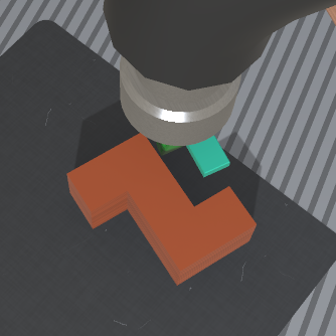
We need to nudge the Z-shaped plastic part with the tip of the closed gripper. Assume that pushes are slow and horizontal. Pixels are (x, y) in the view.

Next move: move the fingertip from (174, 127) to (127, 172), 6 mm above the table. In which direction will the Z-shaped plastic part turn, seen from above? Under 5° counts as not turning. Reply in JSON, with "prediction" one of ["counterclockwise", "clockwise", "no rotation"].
{"prediction": "counterclockwise"}
